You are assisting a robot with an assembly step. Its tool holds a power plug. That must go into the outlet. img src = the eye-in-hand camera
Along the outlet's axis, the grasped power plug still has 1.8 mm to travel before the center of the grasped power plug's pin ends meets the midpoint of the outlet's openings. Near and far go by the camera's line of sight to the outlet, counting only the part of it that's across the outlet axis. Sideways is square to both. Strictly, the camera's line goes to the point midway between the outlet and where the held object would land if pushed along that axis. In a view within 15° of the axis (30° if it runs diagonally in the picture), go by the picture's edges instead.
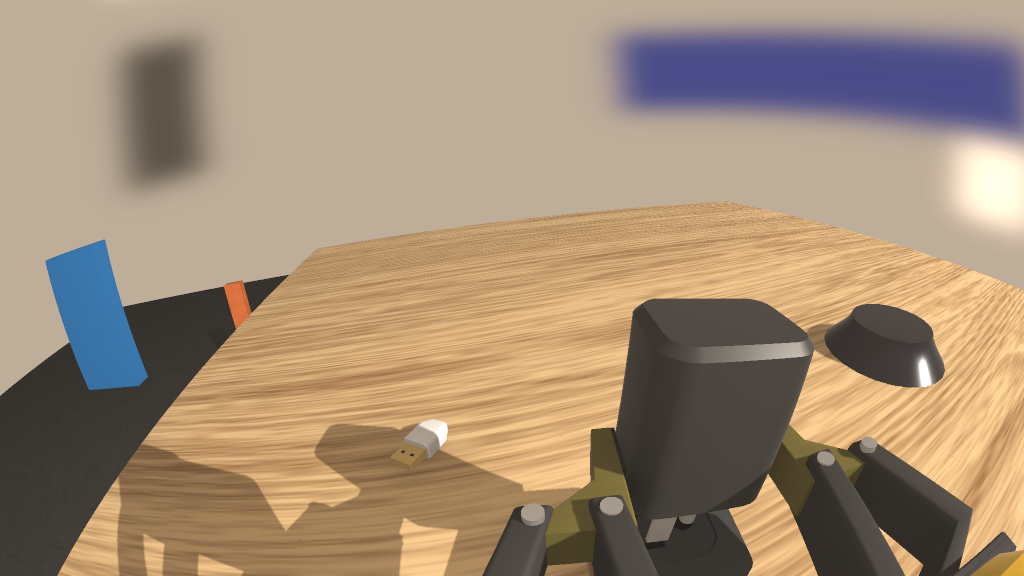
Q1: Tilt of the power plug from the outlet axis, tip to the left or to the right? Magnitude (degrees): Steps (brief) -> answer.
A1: Tip at [667, 521]
50 mm back along its center line: [712, 378]
If it were straight, that would be at [696, 380]
The difference has a component of 16.3 px to the right
At about 4.29 px/mm, that's 16.3 / 4.29 = 3.8 mm
Its upper end leans asin(3.8 / 50) = 4° that way, so its tip points to the left
=> 4° left
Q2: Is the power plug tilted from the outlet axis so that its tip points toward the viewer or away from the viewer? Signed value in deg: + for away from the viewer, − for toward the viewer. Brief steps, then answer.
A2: Tip at [667, 521]
50 mm back along its center line: [712, 378]
If it were straight, that would be at [696, 380]
The difference has a component of 4.4 px away from the viewer
At about 2.31 px/mm, that's 4.4 / 2.31 = 1.9 mm
Its upper end leans asin(1.9 / 50) = 2° that way, so its tip points toward the viewer
=> -2
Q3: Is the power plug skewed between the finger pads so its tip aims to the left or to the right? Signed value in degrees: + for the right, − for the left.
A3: -5
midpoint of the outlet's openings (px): [663, 525]
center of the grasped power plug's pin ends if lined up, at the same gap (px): [664, 521]
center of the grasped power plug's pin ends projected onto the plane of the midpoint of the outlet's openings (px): [666, 525]
